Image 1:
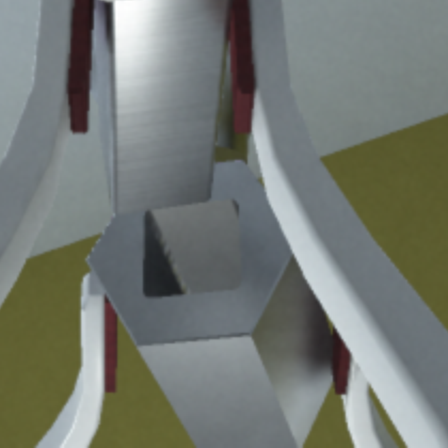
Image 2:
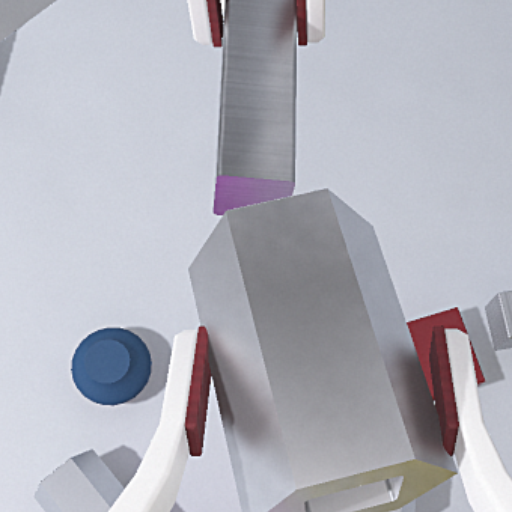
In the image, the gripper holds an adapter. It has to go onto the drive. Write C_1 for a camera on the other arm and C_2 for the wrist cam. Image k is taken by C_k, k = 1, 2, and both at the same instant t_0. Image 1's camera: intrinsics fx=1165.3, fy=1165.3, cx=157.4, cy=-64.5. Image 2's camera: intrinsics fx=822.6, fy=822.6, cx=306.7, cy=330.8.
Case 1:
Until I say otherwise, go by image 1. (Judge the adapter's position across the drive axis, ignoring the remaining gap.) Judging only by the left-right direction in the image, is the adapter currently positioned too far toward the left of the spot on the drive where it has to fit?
No
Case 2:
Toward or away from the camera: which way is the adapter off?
Toward the camera
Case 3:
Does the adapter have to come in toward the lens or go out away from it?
out
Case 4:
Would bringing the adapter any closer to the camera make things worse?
Yes
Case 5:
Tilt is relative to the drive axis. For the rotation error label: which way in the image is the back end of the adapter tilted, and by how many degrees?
Right, 15°
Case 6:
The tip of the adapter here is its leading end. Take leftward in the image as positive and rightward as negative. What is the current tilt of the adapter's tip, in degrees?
15°
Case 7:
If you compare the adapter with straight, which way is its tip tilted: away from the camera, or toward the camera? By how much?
Away from the camera, 3 degrees
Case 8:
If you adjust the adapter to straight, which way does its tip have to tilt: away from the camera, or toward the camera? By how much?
Toward the camera, 3 degrees
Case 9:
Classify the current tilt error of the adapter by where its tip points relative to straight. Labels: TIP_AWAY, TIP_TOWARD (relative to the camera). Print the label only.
TIP_AWAY
